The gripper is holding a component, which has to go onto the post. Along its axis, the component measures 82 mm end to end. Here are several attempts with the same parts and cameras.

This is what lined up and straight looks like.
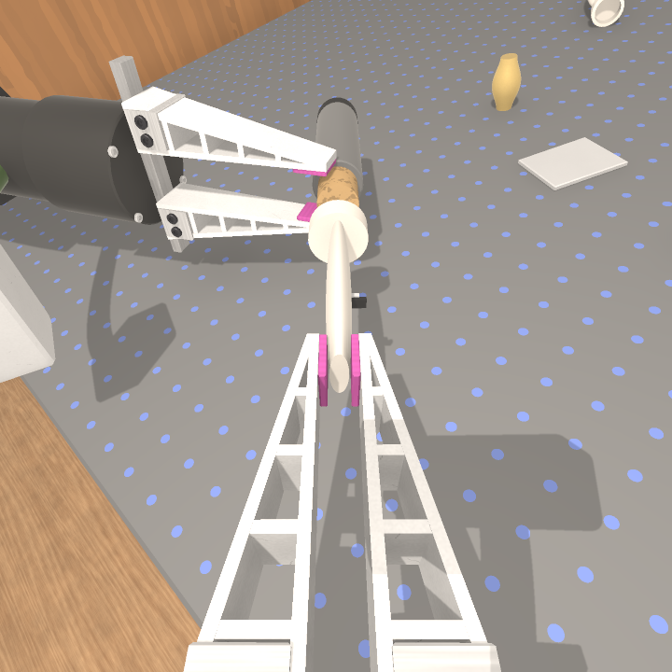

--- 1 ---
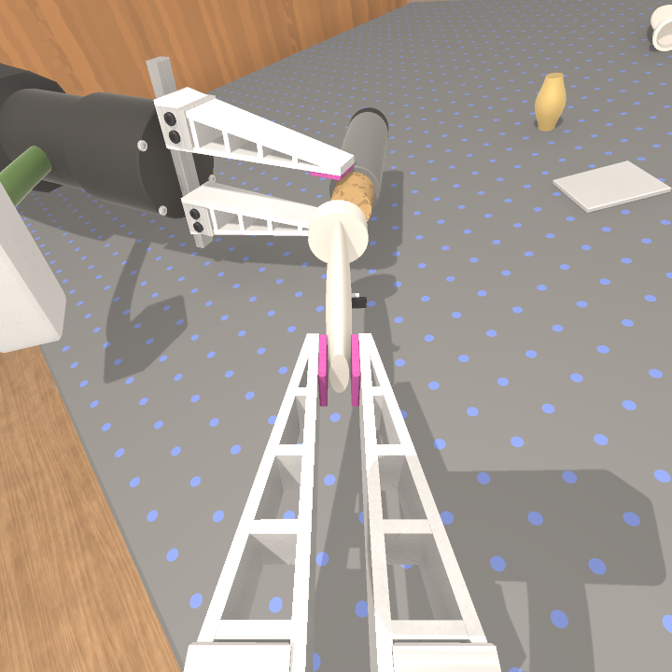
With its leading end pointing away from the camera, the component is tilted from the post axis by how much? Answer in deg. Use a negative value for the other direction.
0
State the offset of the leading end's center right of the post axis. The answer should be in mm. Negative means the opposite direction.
-3
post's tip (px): (350, 209)
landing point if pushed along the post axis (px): (342, 207)
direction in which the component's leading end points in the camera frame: [0.00, -0.73, 0.69]
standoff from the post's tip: 17 mm

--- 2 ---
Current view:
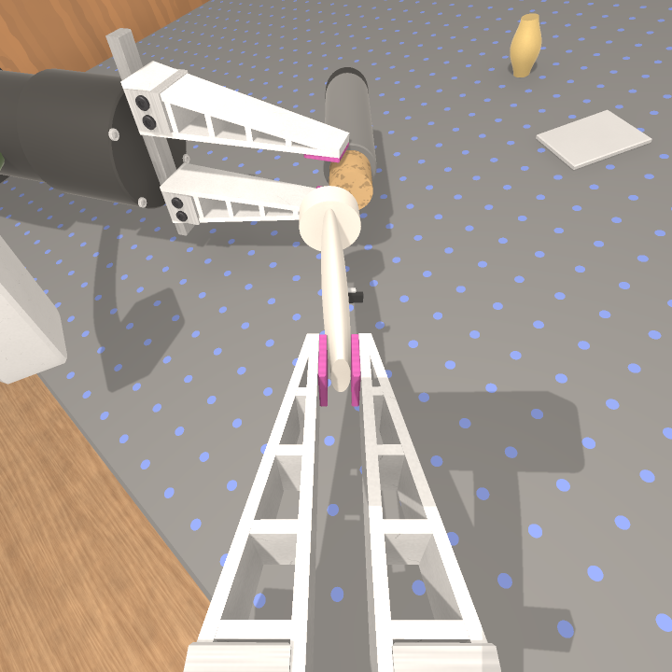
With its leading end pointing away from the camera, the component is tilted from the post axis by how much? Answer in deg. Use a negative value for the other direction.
0
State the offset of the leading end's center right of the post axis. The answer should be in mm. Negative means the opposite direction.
-10
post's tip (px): (351, 192)
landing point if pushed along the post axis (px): (329, 191)
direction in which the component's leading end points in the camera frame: [-0.05, -0.79, 0.61]
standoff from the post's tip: 16 mm

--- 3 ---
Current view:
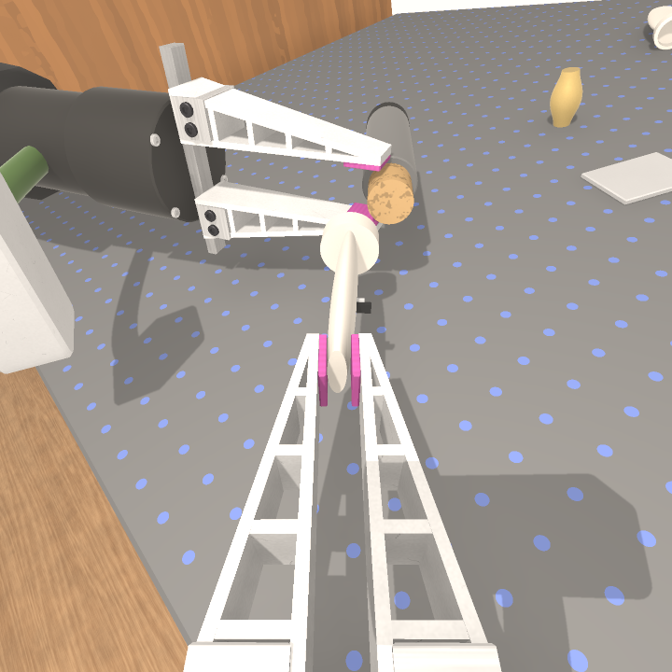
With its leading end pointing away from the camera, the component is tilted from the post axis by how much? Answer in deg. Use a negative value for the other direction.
+1
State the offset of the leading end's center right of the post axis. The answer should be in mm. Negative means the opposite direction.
-16
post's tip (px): (390, 202)
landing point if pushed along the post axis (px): (351, 234)
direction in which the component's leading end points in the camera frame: [0.08, -0.67, 0.74]
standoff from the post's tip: 4 mm

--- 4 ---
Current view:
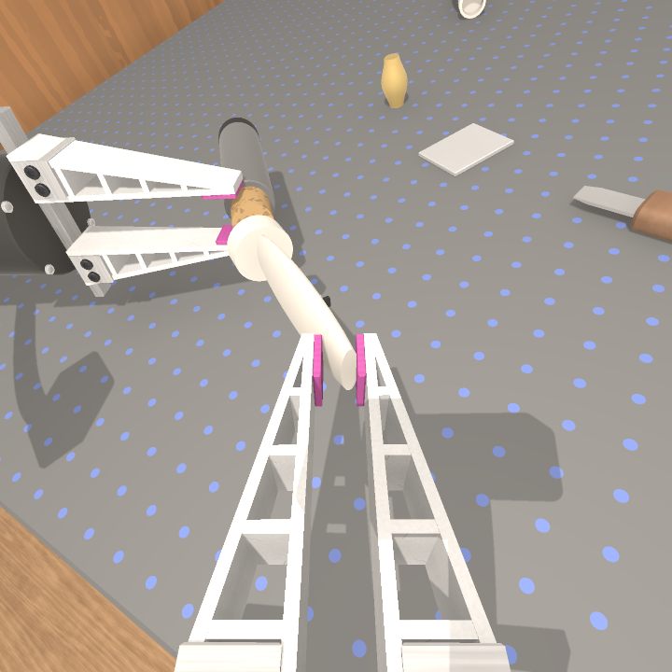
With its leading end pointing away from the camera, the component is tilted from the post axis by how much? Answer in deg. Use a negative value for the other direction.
+1
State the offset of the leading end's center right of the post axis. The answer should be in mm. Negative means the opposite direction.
0
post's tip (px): (253, 223)
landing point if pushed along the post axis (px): (251, 216)
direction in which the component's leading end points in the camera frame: [-0.46, -0.62, 0.64]
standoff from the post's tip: 22 mm
